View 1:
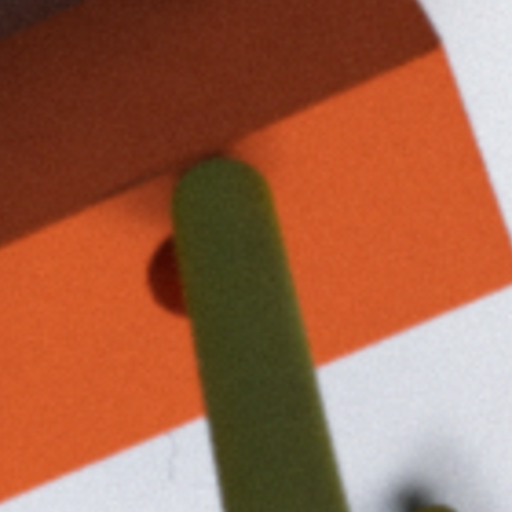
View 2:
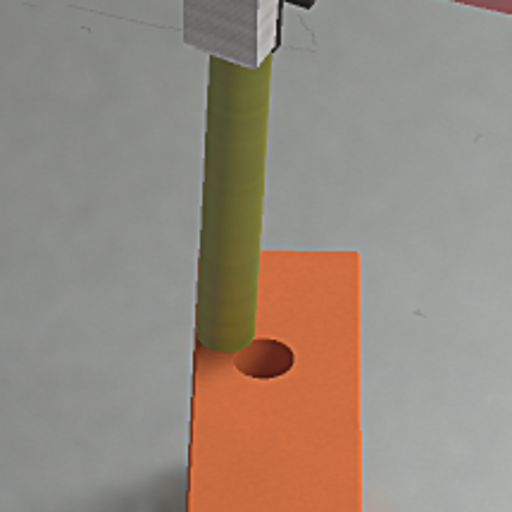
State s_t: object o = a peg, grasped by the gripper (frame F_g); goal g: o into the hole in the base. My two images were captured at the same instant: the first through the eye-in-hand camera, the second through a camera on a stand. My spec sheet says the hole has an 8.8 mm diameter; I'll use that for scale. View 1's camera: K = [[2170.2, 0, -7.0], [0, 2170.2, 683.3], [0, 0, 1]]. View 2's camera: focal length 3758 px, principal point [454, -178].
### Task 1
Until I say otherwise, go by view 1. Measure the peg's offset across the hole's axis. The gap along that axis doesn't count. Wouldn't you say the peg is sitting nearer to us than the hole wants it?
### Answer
Yes
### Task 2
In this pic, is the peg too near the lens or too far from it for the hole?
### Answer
Too near
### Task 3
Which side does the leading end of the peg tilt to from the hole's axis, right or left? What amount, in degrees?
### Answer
3° right
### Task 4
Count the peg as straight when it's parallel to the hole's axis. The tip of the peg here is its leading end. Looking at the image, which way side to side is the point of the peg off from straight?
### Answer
Right
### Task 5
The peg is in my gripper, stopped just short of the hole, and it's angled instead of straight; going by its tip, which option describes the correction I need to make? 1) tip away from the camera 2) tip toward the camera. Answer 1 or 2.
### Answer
1
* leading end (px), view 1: [221, 205]
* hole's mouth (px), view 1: [197, 272]
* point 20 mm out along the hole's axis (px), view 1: [233, 394]
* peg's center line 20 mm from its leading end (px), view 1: [248, 337]
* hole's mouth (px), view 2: [263, 358]
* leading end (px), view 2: [225, 331]
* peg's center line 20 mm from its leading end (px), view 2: [231, 225]
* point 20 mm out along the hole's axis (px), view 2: [265, 246]
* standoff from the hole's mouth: 1 mm
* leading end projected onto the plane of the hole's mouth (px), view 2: [225, 339]
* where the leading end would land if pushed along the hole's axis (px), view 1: [219, 198]
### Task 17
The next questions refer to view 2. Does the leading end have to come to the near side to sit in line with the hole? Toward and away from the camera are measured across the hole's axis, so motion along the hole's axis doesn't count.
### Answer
yes
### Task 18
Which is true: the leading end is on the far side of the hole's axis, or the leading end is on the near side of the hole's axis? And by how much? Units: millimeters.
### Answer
4 mm to the far side
